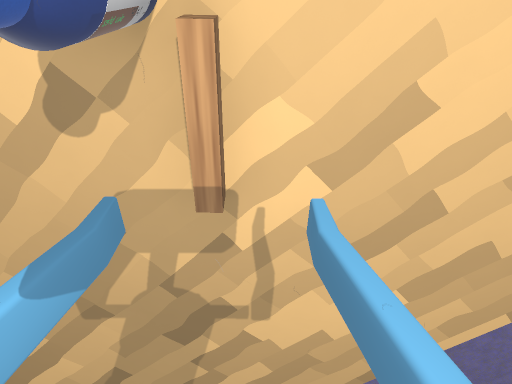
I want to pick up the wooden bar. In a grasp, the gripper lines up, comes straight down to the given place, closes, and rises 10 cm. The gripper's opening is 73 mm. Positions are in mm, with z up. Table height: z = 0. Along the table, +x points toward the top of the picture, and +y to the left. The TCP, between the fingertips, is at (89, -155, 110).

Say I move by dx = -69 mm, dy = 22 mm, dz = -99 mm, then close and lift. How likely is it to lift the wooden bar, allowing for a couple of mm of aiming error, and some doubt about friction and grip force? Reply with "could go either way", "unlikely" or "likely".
could go either way

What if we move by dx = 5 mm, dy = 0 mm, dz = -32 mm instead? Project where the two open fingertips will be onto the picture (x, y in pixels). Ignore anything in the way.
(142, 165) and (300, 166)

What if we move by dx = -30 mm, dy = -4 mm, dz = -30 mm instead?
(162, 226) and (302, 227)

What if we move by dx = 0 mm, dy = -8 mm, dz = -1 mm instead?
(143, 214) and (328, 215)

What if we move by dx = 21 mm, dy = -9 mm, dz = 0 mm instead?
(133, 168) and (338, 170)

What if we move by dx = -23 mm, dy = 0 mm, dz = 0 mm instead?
(133, 257) and (303, 259)

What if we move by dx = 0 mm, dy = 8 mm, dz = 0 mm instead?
(101, 215) and (288, 217)

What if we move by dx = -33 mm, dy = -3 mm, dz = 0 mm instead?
(145, 274) and (309, 276)

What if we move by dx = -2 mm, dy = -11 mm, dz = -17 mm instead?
(161, 196) and (327, 198)
